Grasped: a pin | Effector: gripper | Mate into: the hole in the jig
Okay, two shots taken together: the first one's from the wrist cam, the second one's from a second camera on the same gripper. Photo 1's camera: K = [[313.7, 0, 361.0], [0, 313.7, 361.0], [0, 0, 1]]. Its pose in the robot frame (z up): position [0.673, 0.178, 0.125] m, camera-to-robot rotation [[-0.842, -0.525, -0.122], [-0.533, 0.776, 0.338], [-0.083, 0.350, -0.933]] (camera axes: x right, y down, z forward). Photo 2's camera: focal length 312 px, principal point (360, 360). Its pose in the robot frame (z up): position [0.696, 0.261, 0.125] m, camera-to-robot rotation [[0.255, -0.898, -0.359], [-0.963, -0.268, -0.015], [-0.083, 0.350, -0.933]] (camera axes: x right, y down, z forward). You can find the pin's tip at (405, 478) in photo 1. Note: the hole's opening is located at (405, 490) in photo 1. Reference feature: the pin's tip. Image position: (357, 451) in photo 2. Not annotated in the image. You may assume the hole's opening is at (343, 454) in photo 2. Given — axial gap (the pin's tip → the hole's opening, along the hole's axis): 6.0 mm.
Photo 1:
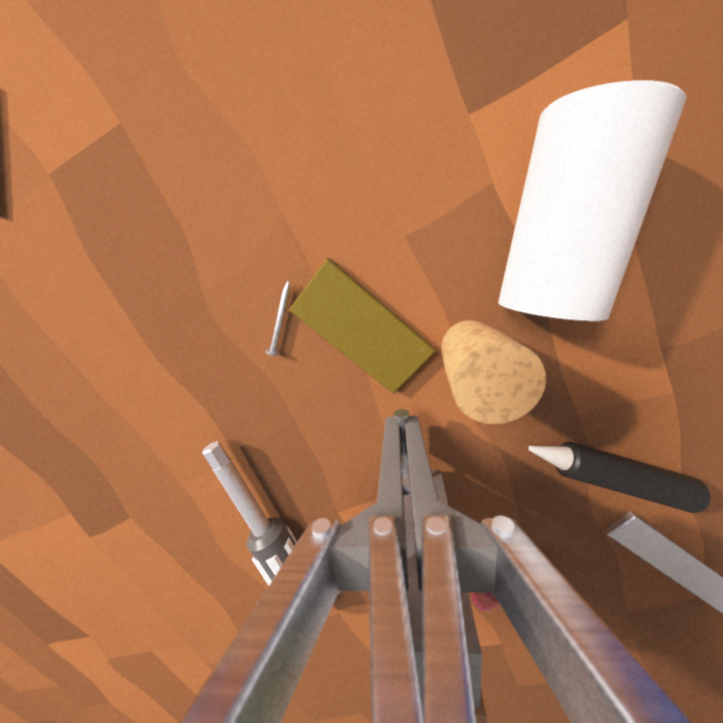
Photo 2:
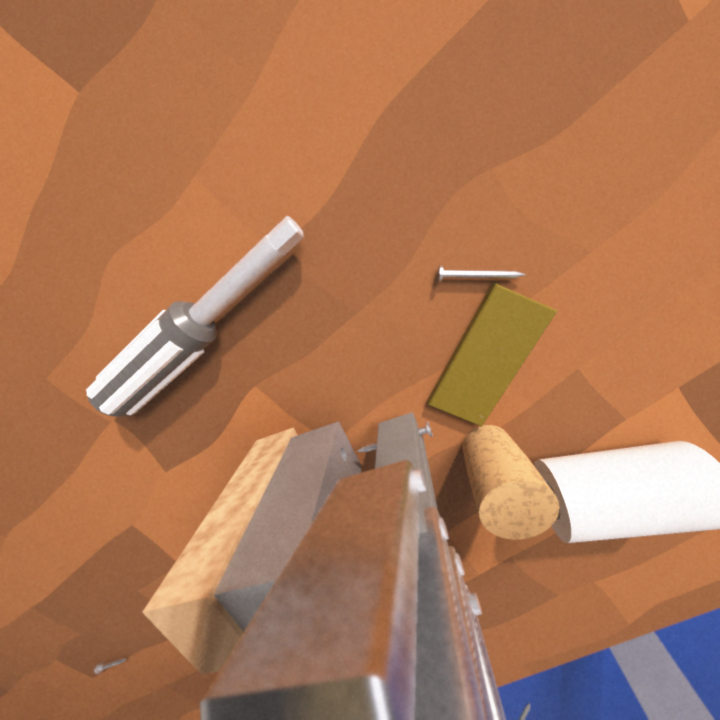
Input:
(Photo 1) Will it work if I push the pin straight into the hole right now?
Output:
Yes. It's lined up and straight, so slide it straight in.
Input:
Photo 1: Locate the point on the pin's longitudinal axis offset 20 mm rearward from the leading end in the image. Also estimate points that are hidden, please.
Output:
(403, 437)
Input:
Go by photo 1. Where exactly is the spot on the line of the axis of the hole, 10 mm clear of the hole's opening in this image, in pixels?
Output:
(403, 471)
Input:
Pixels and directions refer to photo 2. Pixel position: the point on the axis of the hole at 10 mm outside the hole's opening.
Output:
(365, 447)
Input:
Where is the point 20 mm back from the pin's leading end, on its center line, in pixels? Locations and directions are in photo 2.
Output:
(403, 437)
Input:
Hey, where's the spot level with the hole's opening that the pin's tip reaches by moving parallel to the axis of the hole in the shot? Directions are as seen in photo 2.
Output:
(344, 455)
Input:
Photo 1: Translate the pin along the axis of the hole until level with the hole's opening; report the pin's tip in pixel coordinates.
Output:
(406, 489)
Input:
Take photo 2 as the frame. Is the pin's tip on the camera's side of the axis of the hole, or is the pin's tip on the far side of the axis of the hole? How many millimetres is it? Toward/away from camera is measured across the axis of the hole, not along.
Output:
0.5 mm to the far side
